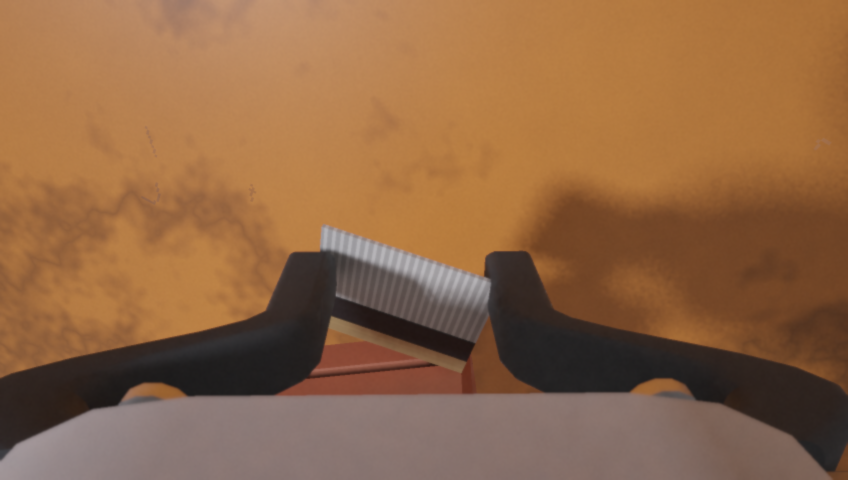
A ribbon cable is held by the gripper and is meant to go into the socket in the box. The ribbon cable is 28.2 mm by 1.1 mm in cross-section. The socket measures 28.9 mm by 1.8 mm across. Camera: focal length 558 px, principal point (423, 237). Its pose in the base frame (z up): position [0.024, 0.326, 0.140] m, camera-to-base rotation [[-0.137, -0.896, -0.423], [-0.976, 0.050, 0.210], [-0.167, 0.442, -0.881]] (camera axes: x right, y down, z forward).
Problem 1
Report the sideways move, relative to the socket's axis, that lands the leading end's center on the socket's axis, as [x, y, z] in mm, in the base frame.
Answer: [0.0, 4.6, -0.1]

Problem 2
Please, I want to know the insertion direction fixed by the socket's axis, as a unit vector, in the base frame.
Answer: [-1.00, 0.00, -0.09]

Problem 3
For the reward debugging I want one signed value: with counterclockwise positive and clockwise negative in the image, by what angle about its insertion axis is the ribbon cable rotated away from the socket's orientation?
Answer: -14°

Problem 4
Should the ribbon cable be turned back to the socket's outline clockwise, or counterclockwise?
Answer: counterclockwise

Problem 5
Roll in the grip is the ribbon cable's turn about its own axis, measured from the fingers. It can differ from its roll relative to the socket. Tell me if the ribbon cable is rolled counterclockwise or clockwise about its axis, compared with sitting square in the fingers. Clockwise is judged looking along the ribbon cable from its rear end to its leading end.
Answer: clockwise

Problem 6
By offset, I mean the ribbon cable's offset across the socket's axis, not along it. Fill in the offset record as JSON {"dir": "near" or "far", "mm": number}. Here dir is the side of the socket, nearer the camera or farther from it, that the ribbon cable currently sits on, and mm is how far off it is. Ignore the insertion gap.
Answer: {"dir": "near", "mm": 2}

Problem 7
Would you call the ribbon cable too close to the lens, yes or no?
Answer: Yes

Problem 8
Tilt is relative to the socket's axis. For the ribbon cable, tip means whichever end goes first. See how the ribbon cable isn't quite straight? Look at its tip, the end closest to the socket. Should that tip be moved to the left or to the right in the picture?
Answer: Right

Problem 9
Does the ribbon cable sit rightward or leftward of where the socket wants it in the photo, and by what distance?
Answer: Rightward, 4 mm

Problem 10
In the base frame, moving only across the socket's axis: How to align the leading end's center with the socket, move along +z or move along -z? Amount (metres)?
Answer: 0.000 m

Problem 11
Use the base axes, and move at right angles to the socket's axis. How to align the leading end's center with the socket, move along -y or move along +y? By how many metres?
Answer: +y, 0.005 m

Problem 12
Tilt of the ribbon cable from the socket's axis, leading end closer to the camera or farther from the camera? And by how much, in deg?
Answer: farther, 22 degrees

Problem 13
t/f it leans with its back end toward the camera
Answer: true

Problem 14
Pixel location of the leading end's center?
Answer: (387, 345)

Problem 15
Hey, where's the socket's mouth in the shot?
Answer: (369, 368)

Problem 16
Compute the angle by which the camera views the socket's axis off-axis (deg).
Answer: 48 degrees

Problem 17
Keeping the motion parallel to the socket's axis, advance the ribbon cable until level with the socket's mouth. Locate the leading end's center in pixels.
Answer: (393, 368)

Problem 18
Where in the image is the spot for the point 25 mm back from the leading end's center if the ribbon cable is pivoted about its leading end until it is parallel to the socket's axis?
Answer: (359, 226)

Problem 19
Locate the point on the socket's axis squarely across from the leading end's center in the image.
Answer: (363, 345)

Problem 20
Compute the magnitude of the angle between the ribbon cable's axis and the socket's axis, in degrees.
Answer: 26 degrees
